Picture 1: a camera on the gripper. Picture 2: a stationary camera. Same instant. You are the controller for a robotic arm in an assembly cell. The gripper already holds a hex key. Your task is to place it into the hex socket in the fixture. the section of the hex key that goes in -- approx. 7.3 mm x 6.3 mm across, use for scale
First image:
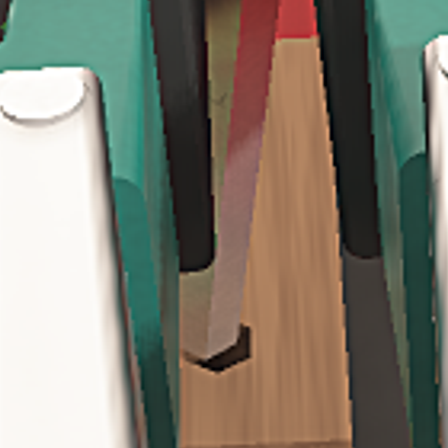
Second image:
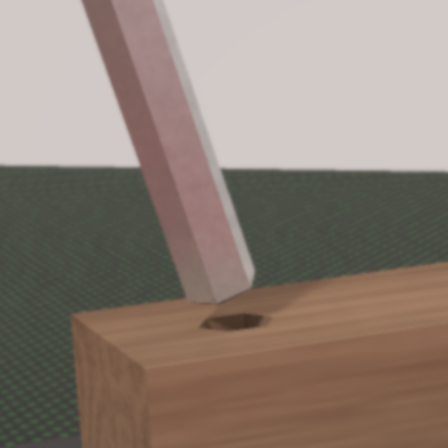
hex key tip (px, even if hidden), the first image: [203, 328]
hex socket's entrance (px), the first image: [217, 343]
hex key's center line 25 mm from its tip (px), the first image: [216, 199]
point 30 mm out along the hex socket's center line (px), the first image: [192, 114]
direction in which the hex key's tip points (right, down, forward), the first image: [-0.02, 0.62, 0.78]
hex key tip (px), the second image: [223, 290]
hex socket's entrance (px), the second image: [236, 322]
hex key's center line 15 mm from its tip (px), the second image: [174, 151]
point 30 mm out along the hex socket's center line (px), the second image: [214, 10]
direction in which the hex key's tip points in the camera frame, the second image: [0.26, 0.87, 0.42]
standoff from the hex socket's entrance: 3.1 mm
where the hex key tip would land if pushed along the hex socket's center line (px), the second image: [225, 321]
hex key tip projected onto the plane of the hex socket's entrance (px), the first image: [206, 349]
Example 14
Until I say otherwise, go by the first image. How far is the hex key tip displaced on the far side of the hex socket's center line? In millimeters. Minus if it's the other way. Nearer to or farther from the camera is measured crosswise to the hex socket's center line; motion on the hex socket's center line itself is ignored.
-0.6
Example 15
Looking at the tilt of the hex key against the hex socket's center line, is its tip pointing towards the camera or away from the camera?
away
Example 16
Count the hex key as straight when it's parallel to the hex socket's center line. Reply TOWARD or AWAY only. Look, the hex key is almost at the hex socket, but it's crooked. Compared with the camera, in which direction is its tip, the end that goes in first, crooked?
AWAY
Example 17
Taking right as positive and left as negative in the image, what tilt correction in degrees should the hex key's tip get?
5.6°
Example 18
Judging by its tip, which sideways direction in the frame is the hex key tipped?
Left
